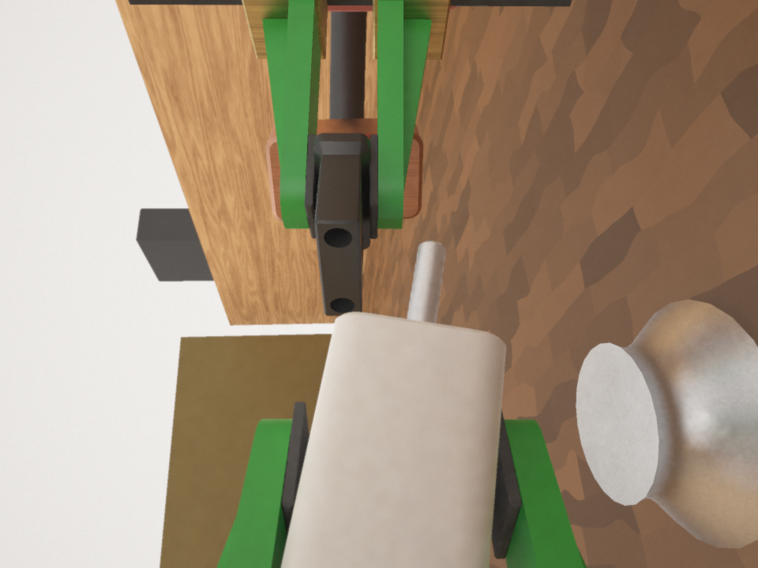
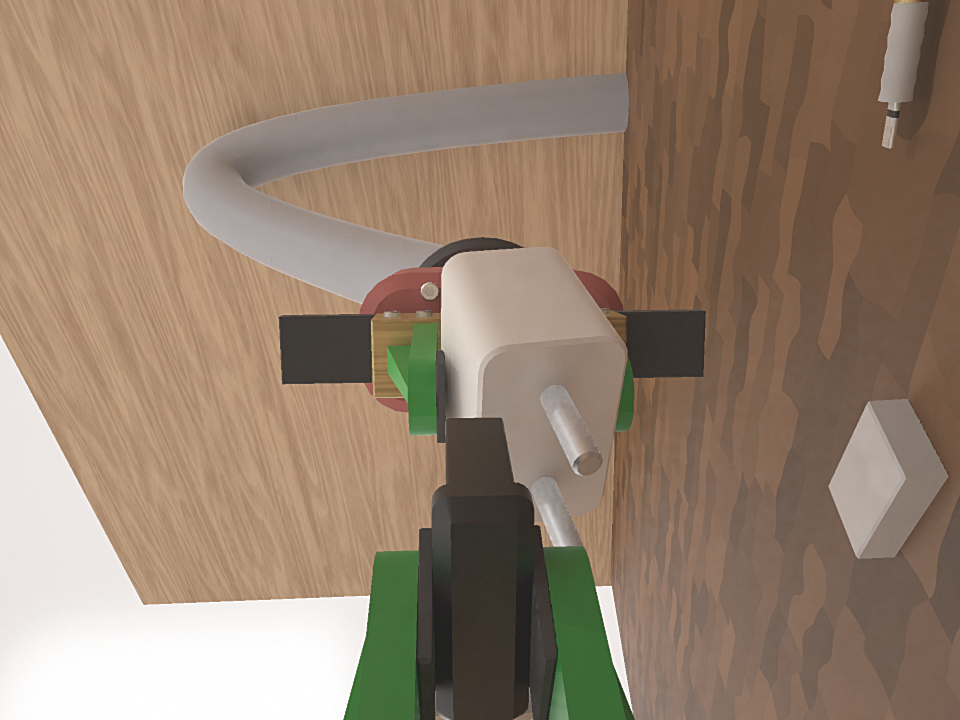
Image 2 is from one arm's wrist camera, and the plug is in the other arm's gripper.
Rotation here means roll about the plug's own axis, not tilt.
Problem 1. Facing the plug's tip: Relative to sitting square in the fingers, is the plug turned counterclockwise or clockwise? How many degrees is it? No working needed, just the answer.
1° clockwise
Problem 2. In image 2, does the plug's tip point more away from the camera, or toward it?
toward
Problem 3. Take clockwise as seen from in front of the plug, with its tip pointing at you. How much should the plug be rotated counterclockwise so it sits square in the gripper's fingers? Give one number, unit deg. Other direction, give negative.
1
